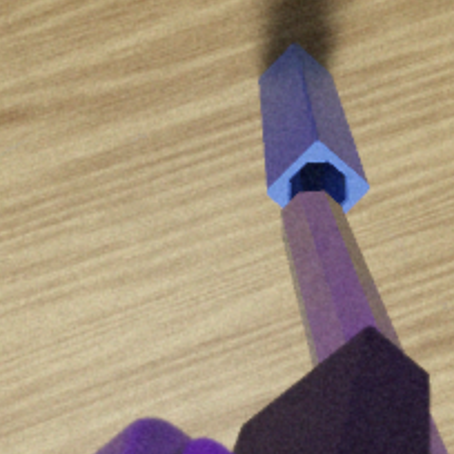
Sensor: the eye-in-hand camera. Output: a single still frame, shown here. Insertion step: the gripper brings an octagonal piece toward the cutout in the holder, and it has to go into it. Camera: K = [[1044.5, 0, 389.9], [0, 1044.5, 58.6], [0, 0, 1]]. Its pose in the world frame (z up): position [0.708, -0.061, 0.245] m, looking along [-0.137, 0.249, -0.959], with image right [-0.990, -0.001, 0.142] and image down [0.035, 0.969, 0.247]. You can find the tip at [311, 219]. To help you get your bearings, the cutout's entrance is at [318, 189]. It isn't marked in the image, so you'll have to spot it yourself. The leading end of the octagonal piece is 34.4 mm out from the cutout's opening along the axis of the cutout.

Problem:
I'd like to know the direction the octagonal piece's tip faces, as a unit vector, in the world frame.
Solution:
[0.04, 0.06, -1.00]

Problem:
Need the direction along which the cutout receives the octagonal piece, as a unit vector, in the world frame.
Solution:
[0.00, 0.00, -1.00]

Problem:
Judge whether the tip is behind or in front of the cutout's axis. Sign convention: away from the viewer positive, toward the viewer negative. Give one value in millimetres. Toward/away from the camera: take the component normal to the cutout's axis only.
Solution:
-10

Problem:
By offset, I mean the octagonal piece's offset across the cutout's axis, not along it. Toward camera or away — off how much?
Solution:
10 mm toward the camera.

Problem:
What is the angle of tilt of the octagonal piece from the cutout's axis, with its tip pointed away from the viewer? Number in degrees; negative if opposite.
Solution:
3.1

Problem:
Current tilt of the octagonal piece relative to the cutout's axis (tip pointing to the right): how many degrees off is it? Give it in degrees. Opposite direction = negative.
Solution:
-3.0

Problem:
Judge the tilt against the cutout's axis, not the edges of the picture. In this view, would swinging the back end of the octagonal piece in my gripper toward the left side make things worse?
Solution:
No

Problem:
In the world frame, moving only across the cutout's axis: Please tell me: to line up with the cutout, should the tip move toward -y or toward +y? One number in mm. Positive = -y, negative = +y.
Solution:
-9
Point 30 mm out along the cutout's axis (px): [333, 264]
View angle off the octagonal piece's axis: 20.4°
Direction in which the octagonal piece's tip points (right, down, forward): [-0.18, -0.18, 0.97]
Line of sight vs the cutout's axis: 21.8°
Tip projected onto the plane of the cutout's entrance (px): [297, 140]
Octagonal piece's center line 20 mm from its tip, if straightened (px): [322, 283]
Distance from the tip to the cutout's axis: 10 mm
